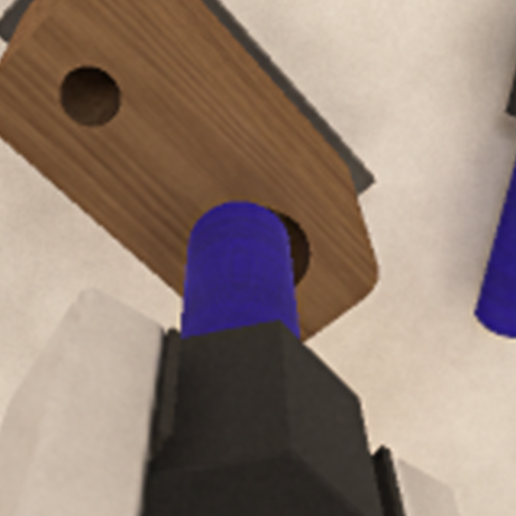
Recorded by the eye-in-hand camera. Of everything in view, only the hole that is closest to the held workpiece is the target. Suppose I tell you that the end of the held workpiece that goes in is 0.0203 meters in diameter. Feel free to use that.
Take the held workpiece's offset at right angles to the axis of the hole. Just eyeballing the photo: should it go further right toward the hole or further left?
It should go further right.
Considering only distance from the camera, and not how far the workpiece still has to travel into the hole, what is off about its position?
It is too close to the camera
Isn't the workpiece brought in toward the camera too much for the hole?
Yes
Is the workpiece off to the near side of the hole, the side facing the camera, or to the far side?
near
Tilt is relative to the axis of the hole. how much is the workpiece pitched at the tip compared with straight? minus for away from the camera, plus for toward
-4°
